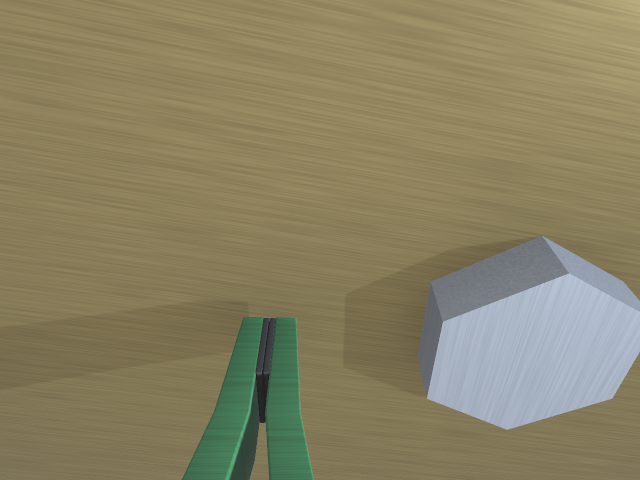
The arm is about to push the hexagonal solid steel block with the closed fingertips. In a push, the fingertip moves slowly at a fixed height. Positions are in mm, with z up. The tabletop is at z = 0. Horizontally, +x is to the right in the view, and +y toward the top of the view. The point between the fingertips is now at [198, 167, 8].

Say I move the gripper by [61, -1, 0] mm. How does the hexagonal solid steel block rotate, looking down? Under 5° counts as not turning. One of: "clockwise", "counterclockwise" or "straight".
straight
